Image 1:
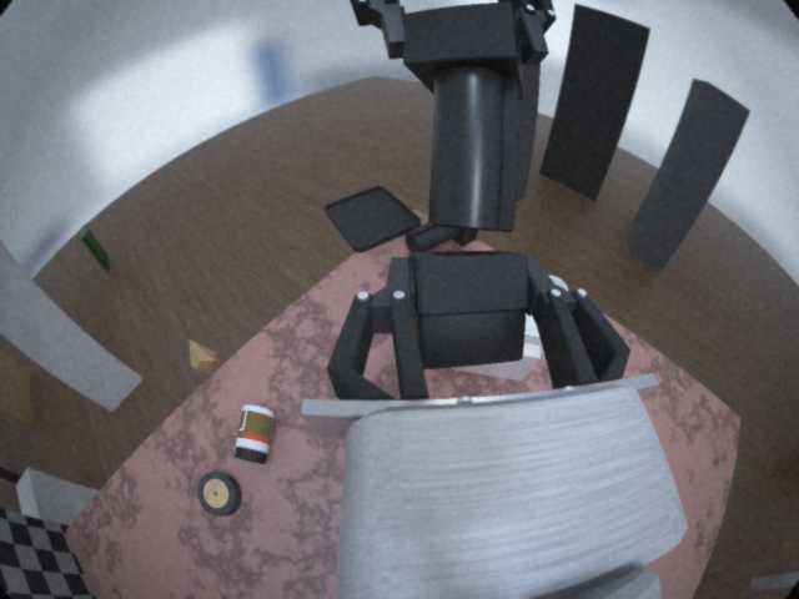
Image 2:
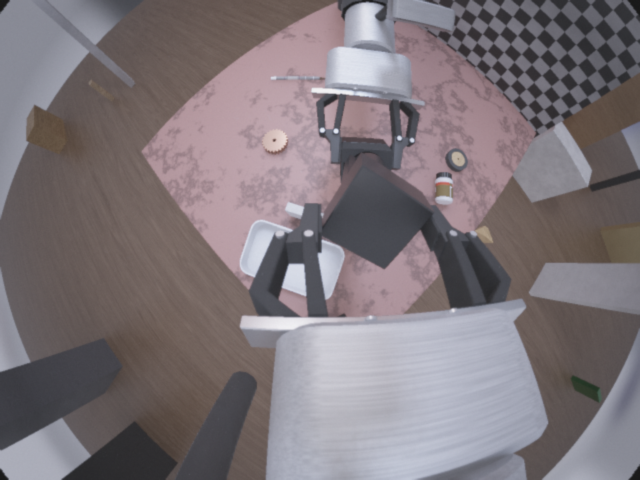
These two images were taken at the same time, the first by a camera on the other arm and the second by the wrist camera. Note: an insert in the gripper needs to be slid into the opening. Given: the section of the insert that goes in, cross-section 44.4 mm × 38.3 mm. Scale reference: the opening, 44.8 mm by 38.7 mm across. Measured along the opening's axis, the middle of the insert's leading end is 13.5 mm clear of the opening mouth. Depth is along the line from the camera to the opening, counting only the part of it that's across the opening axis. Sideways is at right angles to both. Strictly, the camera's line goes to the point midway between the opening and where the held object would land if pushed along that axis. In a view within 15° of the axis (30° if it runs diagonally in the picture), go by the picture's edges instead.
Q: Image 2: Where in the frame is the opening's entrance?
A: (366, 168)
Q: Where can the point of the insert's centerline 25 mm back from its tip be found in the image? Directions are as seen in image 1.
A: (467, 179)
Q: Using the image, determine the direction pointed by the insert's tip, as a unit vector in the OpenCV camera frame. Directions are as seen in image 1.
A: [-0.04, 0.96, 0.28]
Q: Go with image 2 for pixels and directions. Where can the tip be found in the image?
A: (368, 170)
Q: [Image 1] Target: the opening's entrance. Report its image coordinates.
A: (464, 253)
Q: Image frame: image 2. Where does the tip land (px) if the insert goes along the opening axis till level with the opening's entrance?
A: (366, 166)
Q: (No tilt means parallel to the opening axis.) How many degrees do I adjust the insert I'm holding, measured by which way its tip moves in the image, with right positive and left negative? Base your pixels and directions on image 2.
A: -3°
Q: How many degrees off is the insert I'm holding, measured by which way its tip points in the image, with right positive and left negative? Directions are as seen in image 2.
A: 3°
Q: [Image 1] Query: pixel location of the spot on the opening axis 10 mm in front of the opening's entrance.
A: (463, 234)
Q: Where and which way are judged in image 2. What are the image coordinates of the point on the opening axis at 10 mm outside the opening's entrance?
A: (367, 171)
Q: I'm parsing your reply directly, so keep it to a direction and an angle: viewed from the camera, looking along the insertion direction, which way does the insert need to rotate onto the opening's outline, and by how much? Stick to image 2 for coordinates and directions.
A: counterclockwise 28°
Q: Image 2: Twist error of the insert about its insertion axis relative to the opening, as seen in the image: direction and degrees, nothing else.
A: clockwise 28°
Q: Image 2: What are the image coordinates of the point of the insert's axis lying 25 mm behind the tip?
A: (369, 177)
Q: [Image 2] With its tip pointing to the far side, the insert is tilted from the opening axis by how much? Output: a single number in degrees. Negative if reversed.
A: 6
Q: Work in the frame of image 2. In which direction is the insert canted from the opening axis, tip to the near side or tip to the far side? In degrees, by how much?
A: 6° to the far side
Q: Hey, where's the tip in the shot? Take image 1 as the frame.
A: (464, 227)
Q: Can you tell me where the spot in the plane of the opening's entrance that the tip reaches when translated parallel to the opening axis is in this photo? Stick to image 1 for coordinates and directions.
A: (465, 253)
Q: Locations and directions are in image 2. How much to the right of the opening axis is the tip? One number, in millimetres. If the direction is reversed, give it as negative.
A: 0.9
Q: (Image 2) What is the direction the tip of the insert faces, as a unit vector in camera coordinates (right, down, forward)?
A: [0.14, -0.54, 0.83]
